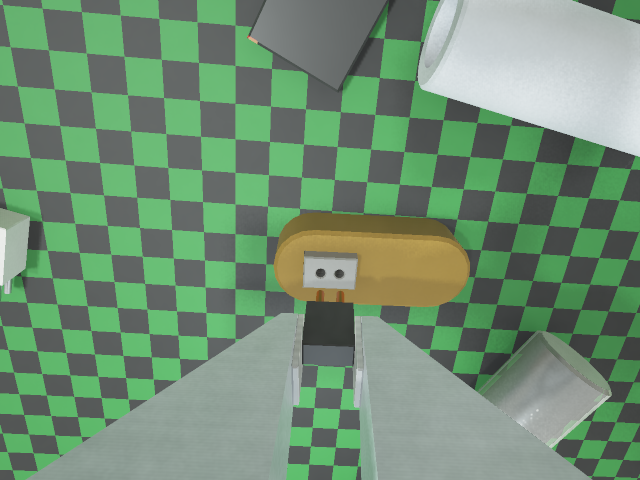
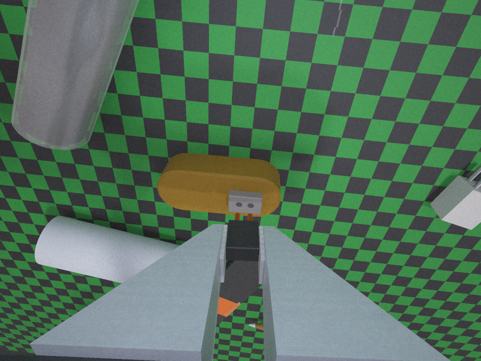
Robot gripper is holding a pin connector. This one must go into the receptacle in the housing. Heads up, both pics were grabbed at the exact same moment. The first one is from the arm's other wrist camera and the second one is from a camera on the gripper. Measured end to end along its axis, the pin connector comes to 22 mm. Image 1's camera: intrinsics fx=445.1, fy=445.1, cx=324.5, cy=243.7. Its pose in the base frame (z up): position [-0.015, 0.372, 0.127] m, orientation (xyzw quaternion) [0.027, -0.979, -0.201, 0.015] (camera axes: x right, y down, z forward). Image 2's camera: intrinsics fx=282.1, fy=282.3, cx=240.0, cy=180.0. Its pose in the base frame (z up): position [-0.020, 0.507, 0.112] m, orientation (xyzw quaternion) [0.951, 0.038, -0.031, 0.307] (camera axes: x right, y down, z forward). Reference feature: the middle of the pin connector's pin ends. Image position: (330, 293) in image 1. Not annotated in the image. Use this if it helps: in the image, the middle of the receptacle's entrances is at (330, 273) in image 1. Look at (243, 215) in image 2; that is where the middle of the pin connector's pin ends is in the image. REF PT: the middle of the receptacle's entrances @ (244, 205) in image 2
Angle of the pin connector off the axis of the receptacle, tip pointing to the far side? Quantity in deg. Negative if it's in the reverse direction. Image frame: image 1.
-6.0
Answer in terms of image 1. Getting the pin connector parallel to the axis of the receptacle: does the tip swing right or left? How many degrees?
Left, 3.2°
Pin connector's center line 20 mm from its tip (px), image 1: (328, 347)
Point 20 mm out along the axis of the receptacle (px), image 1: (332, 313)
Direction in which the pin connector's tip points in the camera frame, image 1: [0.03, -0.49, 0.87]
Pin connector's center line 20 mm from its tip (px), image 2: (242, 249)
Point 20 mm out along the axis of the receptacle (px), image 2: (241, 240)
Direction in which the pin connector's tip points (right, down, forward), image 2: [0.03, -0.49, 0.87]
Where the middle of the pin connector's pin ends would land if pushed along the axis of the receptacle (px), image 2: (245, 202)
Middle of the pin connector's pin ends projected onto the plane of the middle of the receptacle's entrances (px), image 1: (329, 279)
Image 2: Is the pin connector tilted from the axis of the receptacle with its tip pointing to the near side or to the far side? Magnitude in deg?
Far side, 6.4°
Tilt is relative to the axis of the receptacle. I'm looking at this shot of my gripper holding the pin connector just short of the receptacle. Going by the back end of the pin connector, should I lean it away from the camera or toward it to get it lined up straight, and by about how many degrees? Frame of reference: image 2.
Away from the camera, 6.4°
